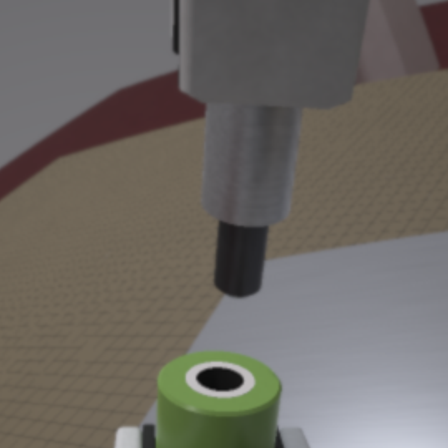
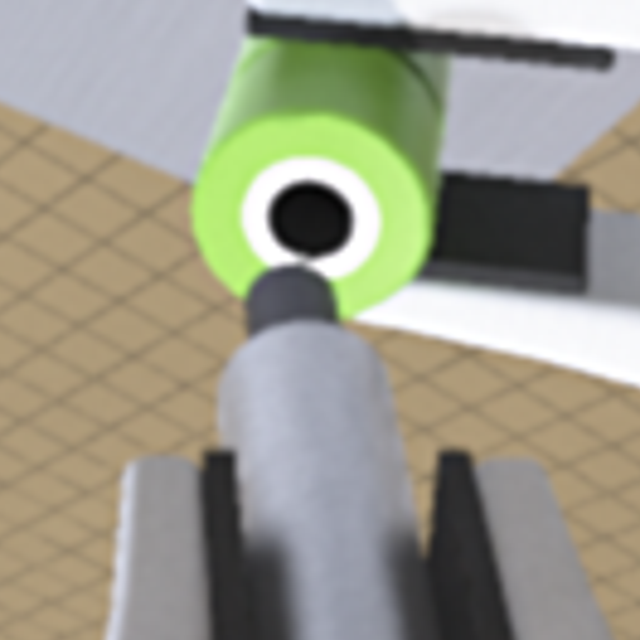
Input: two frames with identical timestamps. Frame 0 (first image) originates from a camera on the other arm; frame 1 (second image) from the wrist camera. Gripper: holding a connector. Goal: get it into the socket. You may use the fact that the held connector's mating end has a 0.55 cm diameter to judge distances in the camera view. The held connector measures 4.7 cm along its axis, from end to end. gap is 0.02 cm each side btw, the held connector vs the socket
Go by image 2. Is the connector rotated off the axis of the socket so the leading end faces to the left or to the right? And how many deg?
Left, 10.9°
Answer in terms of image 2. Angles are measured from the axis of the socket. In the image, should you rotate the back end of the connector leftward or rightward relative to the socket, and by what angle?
Leftward, 10.9°
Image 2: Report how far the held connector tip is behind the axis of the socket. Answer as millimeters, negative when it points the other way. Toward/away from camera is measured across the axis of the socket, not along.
-1.2
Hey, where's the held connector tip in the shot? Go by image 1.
(237, 288)
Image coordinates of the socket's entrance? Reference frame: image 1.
(220, 379)
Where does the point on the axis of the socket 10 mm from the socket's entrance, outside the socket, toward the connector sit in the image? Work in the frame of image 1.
(225, 305)
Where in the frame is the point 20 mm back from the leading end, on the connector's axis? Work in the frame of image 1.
(252, 127)
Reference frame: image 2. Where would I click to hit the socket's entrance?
(310, 219)
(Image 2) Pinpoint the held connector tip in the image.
(289, 296)
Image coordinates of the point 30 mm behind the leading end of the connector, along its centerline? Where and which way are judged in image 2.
(334, 614)
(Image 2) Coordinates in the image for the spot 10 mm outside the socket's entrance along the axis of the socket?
(292, 296)
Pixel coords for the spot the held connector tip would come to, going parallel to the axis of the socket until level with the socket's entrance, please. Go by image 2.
(312, 202)
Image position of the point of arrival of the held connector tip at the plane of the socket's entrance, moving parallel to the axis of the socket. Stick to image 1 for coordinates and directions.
(230, 379)
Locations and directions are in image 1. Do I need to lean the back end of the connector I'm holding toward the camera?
No.
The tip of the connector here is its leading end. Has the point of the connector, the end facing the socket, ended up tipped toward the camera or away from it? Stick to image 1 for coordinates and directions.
Away from it
